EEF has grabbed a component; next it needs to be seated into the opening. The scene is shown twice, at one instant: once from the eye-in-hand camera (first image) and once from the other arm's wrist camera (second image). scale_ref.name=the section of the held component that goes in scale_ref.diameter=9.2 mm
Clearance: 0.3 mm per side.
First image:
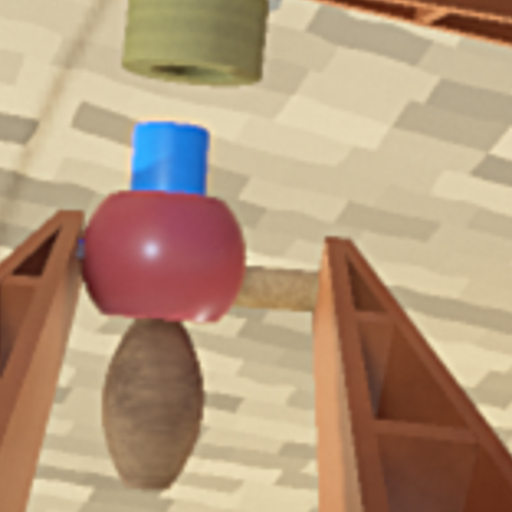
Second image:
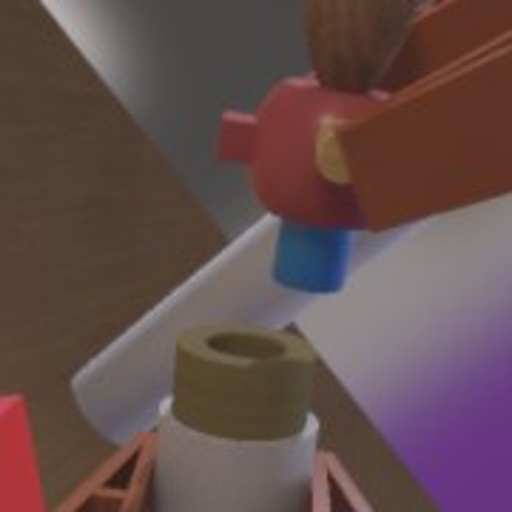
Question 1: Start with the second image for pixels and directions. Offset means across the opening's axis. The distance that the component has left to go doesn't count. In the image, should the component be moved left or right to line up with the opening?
Left

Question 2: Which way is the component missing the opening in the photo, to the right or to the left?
It's missing it to the right.

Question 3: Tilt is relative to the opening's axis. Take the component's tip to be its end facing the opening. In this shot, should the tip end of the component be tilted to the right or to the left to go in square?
It should be tilted to the right.

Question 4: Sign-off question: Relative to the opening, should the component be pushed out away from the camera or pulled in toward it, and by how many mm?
In toward the camera, 3.0 mm

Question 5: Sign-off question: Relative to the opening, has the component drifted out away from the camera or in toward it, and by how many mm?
Out away from the camera, 3.0 mm

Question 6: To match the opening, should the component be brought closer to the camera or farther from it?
Closer
